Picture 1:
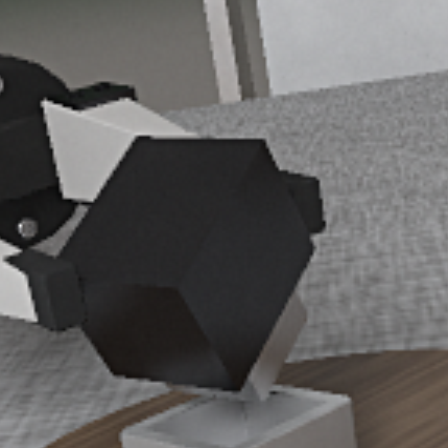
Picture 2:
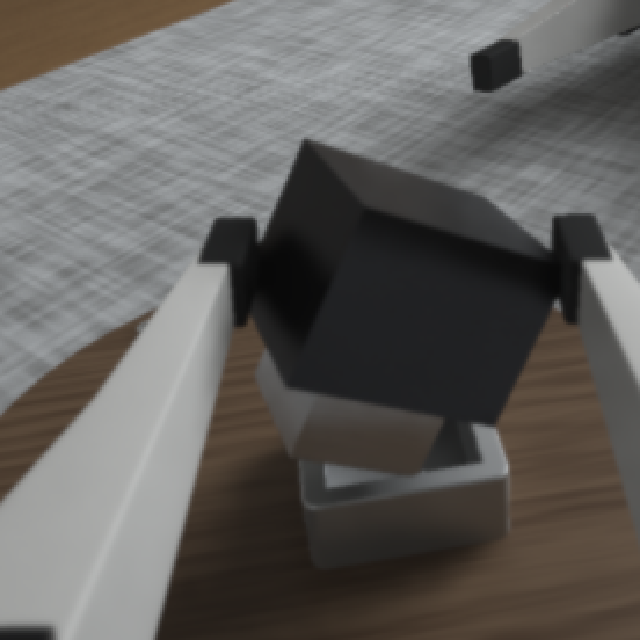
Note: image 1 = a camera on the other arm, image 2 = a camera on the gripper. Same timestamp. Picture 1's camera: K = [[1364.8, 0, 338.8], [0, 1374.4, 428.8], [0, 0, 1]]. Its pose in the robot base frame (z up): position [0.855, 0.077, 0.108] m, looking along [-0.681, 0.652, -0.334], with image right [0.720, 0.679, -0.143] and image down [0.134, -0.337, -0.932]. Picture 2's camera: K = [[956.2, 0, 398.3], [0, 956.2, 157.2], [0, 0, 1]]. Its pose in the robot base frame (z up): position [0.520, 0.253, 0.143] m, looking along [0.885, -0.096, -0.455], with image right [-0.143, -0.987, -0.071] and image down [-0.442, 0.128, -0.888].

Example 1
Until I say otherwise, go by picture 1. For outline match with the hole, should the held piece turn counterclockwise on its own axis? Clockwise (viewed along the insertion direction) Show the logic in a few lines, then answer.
Across its tip, its midline runs from (218, 396) to (262, 315)
Matched to the hole, that would run from (209, 394) to (271, 317)
So it's rolled about 12° counterclockwise
=> no

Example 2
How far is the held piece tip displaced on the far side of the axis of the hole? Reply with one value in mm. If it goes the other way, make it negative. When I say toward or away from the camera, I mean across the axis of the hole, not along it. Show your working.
Picture 1: tip at (240, 355), hole at (235, 414)
Picture 2: tip at (331, 427), hole at (393, 419)
Let g be the gap along the axis, d the offset away from picture 1's camera, and s the offset to the right in picture 1
s ≈ 3.2 mm
In picture 1 it looks 11.9 mm out along the axis: 0.95 g + 0.31 d = 11.9
In picture 2 it looks -0.2 mm out along the axis: 0.74 g - 0.55 d + 0.39 s = -0.2
Solving: g = 8.1 mm, d = 13.5 mm
=> 13.5

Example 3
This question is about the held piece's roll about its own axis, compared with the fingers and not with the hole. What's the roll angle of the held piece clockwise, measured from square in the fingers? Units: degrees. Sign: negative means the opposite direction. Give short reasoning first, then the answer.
Across its tip, its midline runs from (218, 396) to (262, 315)
Square in the fingers, that would run from (202, 391) to (278, 320)
So it's rolled about 24° counterclockwise
=> -24

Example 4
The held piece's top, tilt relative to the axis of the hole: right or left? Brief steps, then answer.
Tip at (240, 355)
30 mm back along its center line: (182, 254)
If it were straight, that would be at (215, 213)
The difference has a component of 39.5 px left
At about 5.09 px/mm, that's 39.5 / 5.09 = 7.8 mm
Its top leans asin(7.8 / 30) = 15° that way, so its tip points right
=> left

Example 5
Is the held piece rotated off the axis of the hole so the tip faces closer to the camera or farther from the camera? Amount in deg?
28° farther

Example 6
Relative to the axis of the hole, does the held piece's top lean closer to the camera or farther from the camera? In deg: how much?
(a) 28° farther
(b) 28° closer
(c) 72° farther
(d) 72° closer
b
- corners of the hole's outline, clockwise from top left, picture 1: (143, 428), (239, 386), (327, 401), (231, 447)
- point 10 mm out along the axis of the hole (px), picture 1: (226, 367)
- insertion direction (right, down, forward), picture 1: [0.14, 0.93, 0.33]
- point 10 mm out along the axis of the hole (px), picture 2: (389, 376)
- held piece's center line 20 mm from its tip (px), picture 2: (378, 324)
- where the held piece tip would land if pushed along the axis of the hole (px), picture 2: (336, 463)
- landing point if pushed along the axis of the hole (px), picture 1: (247, 392)

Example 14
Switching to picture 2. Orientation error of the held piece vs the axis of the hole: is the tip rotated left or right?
left
